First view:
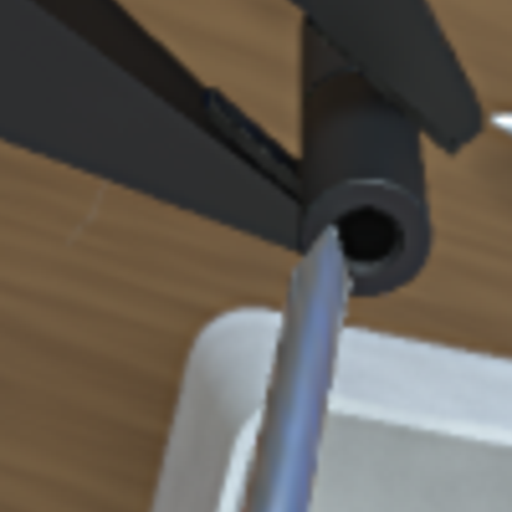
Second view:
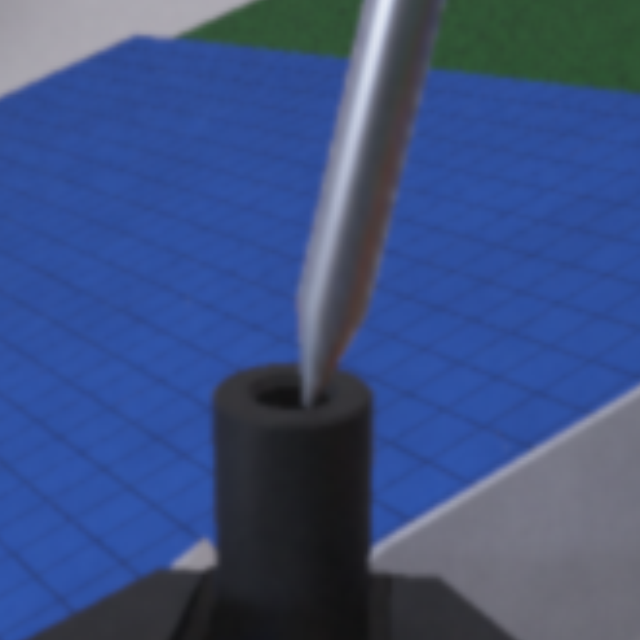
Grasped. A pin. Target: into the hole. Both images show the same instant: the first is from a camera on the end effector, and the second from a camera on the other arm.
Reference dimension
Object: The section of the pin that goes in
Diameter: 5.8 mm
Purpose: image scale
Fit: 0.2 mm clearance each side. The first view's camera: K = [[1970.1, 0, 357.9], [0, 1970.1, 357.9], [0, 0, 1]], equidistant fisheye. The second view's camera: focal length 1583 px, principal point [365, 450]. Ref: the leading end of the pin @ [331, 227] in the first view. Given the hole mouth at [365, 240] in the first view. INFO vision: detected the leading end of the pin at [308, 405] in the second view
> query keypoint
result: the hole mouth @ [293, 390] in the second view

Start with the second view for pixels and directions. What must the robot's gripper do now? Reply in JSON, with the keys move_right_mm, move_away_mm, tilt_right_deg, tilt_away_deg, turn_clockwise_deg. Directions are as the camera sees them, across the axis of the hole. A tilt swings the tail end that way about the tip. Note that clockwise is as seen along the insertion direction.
{"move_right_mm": -1.3, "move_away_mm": 3.7, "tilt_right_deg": -12, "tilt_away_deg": -1, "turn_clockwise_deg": 0}
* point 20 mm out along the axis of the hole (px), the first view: [372, 340]
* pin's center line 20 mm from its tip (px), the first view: [305, 356]
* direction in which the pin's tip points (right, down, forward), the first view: [0.11, -0.66, 0.75]
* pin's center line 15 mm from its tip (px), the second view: [350, 230]
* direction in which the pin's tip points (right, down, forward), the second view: [-0.23, 0.90, 0.38]
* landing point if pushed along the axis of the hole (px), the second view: [308, 408]
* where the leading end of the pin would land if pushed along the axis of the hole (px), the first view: [331, 226]
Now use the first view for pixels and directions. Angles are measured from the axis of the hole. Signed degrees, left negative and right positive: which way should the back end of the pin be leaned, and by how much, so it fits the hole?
+8°
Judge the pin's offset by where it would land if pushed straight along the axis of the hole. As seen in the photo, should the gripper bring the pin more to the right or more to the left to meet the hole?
It should bring it more to the right.
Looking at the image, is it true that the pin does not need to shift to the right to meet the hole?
No
